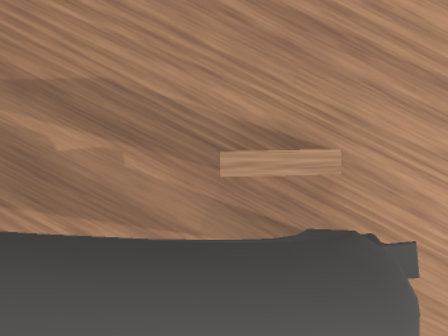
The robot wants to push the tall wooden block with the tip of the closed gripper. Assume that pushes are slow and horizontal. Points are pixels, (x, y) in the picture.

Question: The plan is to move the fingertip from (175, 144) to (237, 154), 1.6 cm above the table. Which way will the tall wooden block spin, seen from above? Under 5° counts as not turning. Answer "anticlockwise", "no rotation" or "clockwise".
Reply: no rotation
